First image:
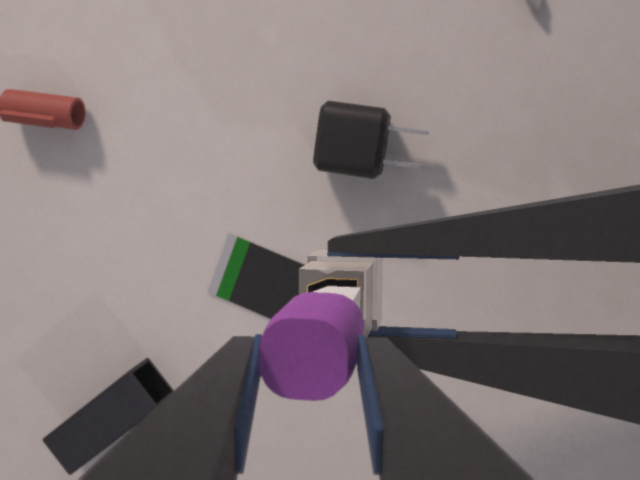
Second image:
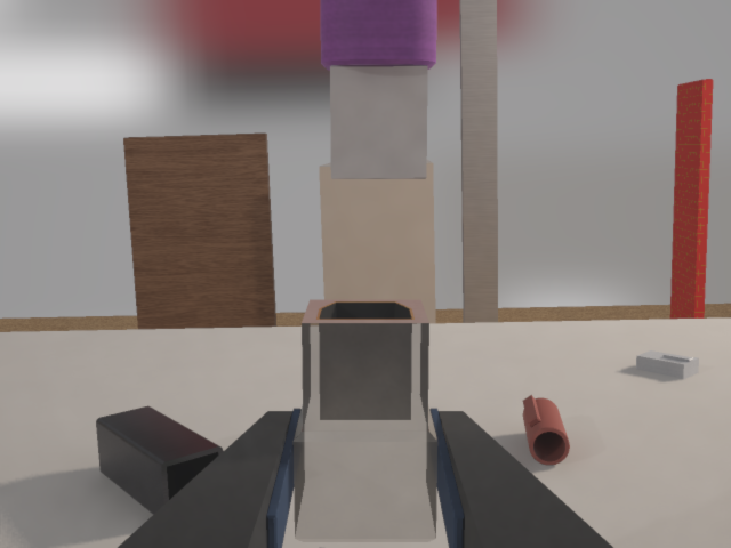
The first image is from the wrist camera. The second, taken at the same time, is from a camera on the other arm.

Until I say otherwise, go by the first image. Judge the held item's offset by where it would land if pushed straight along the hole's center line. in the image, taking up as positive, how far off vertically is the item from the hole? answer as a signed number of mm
+2.1 mm
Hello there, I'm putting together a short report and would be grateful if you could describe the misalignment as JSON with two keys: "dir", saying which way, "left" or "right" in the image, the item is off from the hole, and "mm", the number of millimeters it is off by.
{"dir": "right", "mm": 4.1}
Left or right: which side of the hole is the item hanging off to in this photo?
right
